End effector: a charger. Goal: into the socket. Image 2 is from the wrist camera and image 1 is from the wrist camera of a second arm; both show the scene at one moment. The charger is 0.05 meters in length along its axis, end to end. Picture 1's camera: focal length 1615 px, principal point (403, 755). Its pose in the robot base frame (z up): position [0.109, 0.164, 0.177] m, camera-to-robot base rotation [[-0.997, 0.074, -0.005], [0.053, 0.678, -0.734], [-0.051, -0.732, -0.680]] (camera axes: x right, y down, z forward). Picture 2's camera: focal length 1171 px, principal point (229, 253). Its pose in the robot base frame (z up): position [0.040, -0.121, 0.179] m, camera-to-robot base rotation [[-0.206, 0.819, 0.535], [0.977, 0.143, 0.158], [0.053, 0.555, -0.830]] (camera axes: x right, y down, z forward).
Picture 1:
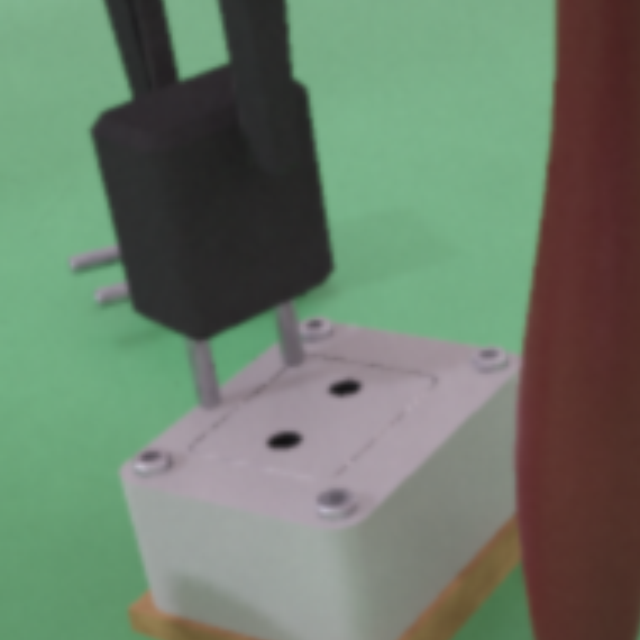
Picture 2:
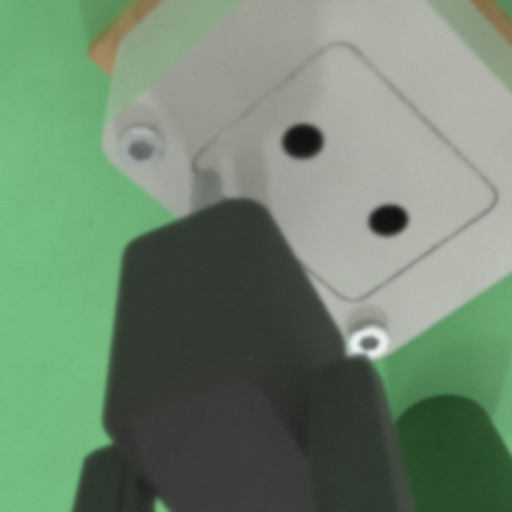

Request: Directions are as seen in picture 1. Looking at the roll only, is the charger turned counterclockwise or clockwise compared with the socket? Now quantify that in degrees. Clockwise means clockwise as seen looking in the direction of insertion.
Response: Clockwise, 17 deg
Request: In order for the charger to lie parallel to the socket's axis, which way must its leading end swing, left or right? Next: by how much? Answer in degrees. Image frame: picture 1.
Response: 0 deg
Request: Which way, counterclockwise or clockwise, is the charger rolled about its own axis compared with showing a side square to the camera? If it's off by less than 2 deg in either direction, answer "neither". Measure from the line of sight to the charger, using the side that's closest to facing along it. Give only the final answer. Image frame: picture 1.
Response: Counterclockwise
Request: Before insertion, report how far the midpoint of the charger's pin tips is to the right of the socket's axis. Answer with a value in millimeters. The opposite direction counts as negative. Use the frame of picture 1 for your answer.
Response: -9.8
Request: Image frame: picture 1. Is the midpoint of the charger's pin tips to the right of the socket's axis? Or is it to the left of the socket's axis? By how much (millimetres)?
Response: Left, 9.8 mm
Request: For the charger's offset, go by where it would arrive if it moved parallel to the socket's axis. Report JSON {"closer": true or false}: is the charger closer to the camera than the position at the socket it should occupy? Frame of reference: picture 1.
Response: {"closer": false}
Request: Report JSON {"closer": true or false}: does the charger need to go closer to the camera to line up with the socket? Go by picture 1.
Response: {"closer": true}
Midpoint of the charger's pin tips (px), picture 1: (252, 383)
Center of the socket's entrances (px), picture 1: (315, 413)
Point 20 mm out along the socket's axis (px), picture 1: (296, 304)
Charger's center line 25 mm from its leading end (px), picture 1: (226, 248)
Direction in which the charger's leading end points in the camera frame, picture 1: [0.12, 0.75, 0.65]
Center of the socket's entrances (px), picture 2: (346, 182)
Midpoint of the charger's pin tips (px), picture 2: (236, 227)
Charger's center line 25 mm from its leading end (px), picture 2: (236, 337)
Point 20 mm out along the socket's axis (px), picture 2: (358, 265)
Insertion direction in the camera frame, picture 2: [0.00, -0.60, 0.80]
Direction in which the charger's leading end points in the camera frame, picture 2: [0.00, -0.60, 0.80]
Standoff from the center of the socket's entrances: 0.2 mm
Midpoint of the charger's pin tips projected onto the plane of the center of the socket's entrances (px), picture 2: (236, 226)
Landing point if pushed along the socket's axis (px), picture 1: (252, 383)
